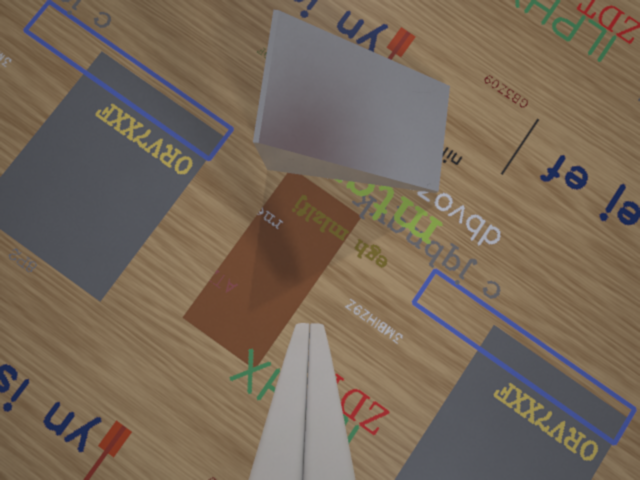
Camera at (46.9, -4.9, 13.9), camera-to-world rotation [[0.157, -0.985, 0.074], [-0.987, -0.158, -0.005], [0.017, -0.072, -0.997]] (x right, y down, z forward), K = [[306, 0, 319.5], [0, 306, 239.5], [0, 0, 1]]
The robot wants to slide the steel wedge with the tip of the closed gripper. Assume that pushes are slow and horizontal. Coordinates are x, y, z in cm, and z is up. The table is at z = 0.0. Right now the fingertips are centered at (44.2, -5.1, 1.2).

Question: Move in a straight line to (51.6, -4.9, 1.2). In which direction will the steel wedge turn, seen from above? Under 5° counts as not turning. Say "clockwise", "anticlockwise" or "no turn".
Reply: no turn
